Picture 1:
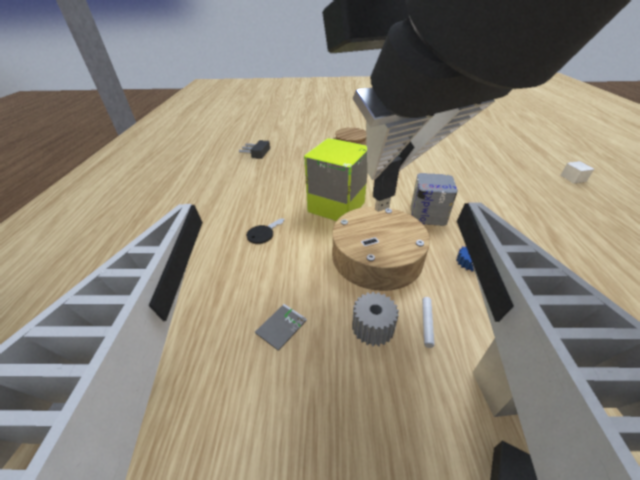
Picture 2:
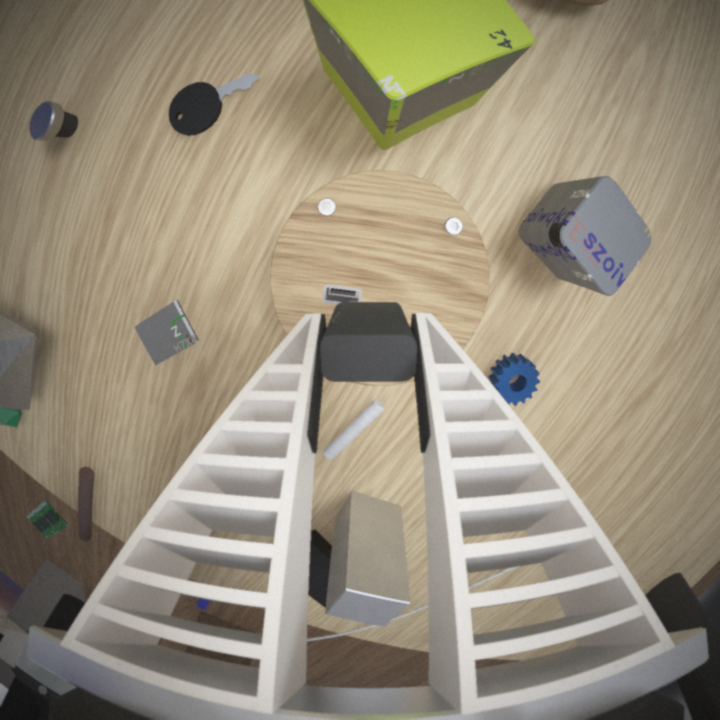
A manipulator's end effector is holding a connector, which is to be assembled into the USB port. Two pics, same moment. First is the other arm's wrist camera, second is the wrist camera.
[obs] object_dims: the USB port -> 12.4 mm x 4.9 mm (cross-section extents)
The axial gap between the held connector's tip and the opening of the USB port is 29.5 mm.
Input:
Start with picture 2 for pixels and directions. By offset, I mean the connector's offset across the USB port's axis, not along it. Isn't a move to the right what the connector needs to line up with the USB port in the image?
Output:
No

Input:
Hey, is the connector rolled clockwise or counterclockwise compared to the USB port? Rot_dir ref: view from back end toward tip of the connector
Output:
counterclockwise

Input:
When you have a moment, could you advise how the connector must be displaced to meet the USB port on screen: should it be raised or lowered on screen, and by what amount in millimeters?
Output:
Lowered, 2 mm

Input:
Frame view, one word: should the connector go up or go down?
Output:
down
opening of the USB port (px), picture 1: (370, 241)
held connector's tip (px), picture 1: (382, 208)
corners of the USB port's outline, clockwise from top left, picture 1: (362, 241), (375, 238), (377, 241), (364, 245)
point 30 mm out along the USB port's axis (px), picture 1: (373, 212)
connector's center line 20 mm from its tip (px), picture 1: (385, 187)
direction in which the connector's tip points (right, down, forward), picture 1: [0.02, 0.76, 0.65]
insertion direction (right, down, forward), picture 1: [0.02, 0.76, 0.65]
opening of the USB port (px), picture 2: (342, 295)
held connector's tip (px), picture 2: (368, 308)
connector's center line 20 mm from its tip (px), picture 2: (368, 326)
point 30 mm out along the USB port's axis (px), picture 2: (335, 314)
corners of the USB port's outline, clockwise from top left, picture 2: (326, 287), (359, 291), (357, 304), (325, 299)
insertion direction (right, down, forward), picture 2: [0.02, -0.35, 0.94]
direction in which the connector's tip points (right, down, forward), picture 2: [0.02, -0.35, 0.94]
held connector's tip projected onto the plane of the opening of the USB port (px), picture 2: (368, 291)
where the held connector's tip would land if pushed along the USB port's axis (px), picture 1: (378, 237)
